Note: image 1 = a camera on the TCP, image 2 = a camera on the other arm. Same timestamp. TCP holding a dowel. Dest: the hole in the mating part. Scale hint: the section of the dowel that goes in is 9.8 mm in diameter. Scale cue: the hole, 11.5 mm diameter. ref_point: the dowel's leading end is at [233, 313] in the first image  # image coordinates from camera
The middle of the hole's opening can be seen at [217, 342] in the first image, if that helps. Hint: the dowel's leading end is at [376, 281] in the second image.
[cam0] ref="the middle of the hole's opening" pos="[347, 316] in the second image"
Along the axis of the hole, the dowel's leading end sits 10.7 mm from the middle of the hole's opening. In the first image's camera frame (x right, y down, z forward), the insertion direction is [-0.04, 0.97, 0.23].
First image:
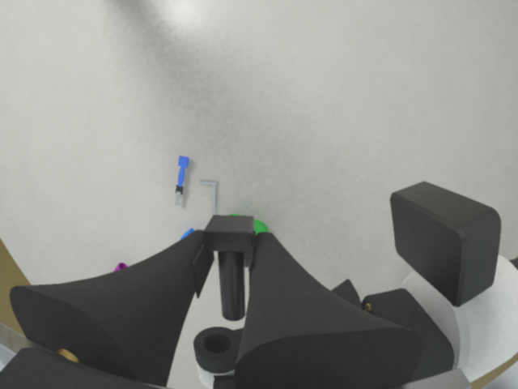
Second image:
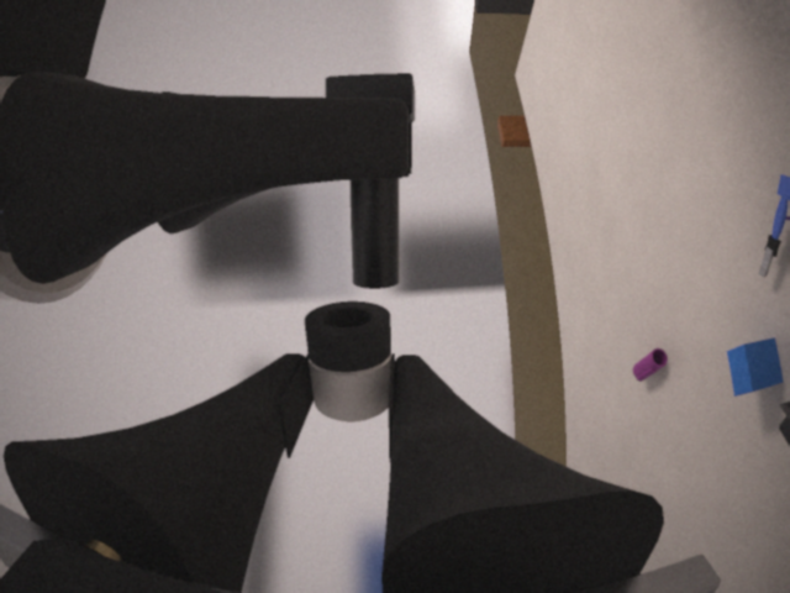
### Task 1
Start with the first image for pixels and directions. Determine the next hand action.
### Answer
Move the dowel 7.3 mm left and 6.7 mm toward the camera. Then slide it straight in.
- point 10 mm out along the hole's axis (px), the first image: [216, 326]
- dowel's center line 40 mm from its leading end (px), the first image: [230, 224]
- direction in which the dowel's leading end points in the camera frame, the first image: [-0.01, 0.97, 0.22]
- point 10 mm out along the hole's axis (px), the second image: [344, 276]
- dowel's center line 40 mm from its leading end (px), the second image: [373, 86]
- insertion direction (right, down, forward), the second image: [0.01, 0.95, 0.32]
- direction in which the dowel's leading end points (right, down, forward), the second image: [0.00, 0.95, 0.30]
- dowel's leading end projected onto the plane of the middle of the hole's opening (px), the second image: [377, 328]
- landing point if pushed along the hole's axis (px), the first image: [234, 331]

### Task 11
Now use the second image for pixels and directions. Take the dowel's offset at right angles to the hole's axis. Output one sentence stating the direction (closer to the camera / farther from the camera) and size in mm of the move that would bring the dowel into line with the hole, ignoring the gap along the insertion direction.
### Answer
Move it 7.2 mm farther from the camera.

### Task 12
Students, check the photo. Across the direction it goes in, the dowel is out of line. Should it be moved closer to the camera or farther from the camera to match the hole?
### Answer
Farther
